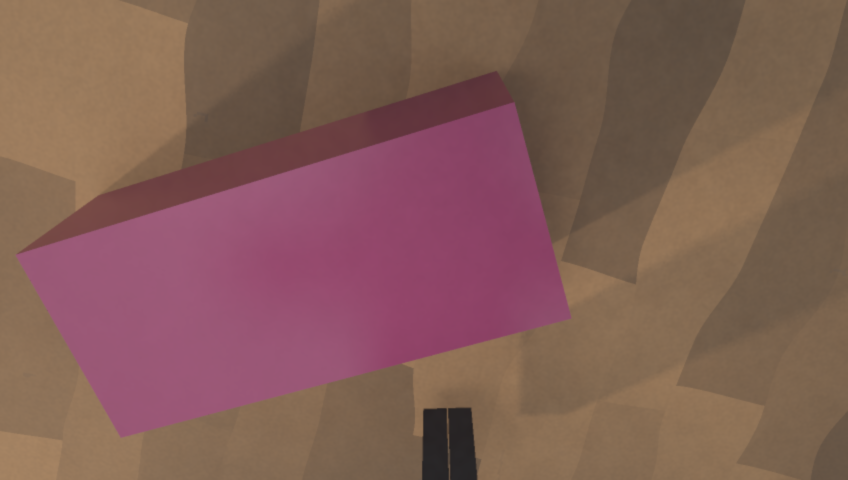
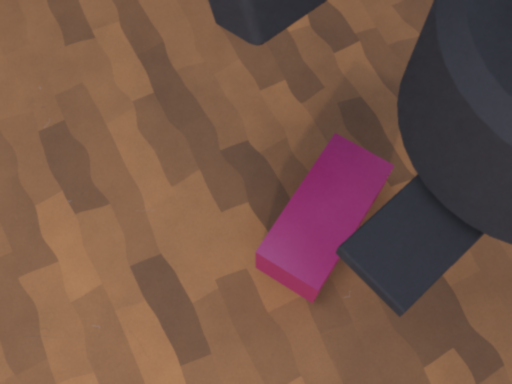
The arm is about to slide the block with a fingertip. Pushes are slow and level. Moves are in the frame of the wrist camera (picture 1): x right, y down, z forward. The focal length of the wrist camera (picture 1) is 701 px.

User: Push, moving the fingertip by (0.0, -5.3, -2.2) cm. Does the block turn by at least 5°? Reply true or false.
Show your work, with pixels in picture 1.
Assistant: The push goes from (448, 449) to (450, 126).
In picture 1, it goes mostly up.
The center of mass is at (312, 251). Projected to the push's height, it's at (315, 242).
The push's line passes right of the center of mass.
Pushing up, right of the center of mass, turns it counterclockwise.
Answer: true
